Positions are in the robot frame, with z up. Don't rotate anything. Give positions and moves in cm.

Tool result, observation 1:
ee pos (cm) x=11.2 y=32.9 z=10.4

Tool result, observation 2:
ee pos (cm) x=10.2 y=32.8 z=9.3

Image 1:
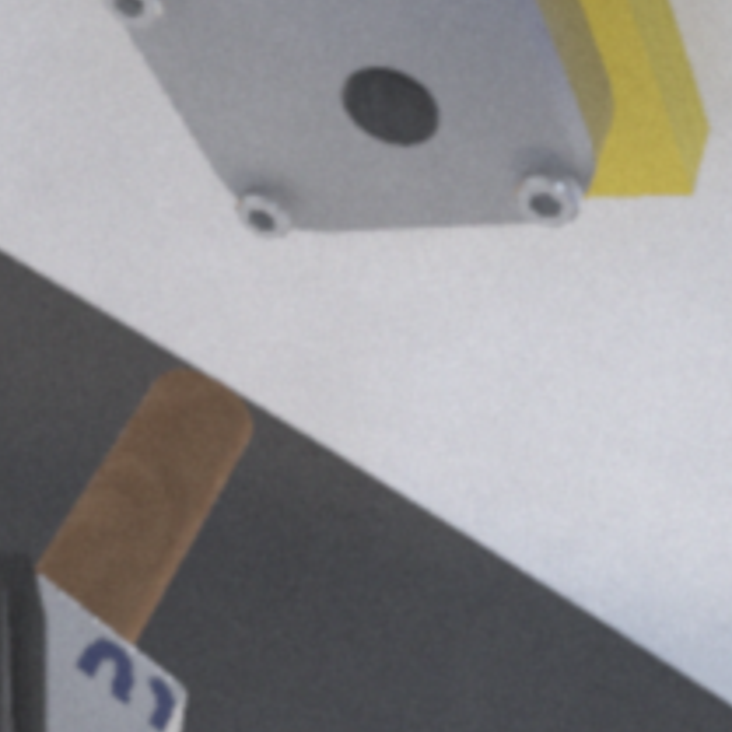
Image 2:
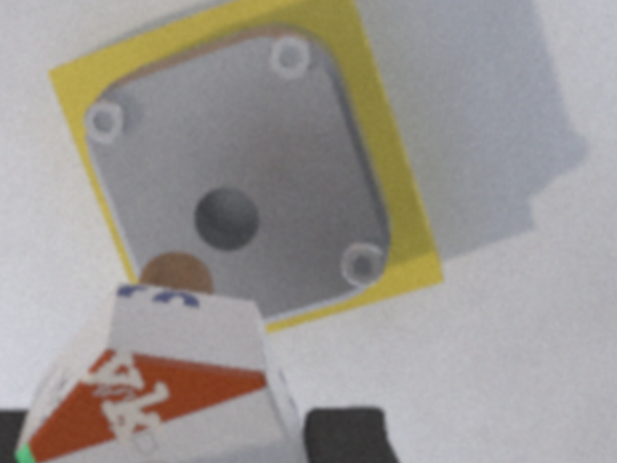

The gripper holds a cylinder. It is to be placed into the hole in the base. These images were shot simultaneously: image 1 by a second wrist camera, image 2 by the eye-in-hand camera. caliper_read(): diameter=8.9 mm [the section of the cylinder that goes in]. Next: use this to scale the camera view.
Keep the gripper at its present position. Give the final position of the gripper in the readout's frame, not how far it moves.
x=10.2 y=32.8 z=9.3
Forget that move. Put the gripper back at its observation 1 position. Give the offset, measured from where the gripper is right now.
x=1.0 y=0.1 z=1.1
